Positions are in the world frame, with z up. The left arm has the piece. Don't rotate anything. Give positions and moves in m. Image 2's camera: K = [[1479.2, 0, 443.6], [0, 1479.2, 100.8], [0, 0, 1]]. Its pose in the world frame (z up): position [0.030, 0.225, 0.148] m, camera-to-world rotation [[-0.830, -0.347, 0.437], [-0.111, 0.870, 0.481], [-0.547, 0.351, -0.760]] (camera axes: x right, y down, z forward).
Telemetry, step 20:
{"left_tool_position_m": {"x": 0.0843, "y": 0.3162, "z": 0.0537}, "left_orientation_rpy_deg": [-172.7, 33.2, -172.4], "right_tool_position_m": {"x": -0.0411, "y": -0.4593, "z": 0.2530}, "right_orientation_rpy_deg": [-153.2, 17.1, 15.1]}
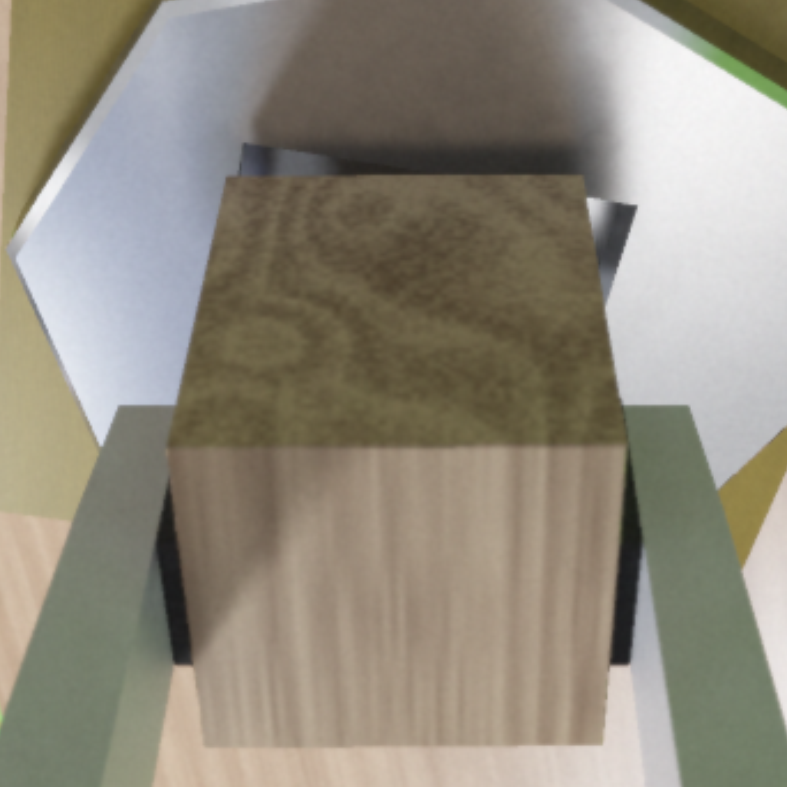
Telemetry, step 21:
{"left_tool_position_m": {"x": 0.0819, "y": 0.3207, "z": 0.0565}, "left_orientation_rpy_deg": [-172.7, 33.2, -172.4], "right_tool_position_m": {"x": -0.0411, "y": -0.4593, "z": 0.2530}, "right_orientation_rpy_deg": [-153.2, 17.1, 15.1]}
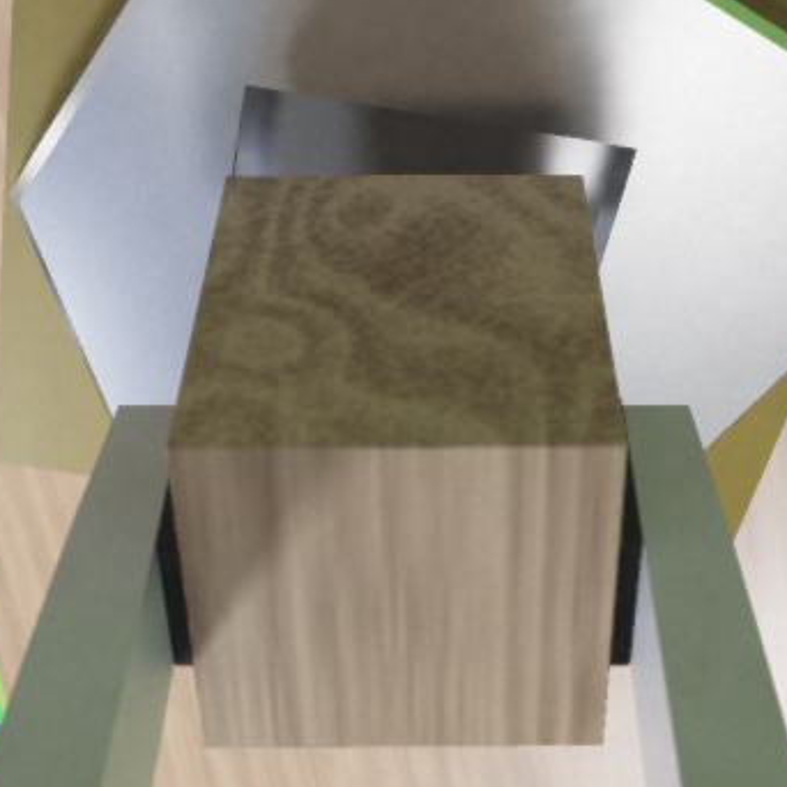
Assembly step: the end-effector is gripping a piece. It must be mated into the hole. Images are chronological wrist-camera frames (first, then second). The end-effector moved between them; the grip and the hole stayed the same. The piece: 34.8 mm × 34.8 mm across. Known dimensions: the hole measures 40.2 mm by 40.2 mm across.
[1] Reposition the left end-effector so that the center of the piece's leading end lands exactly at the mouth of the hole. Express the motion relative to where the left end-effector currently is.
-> {"x": 0.0041, "y": -0.0004, "z": -0.0061}
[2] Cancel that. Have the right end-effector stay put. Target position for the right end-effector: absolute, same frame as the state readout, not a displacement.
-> {"x": -0.0411, "y": -0.4593, "z": 0.2530}
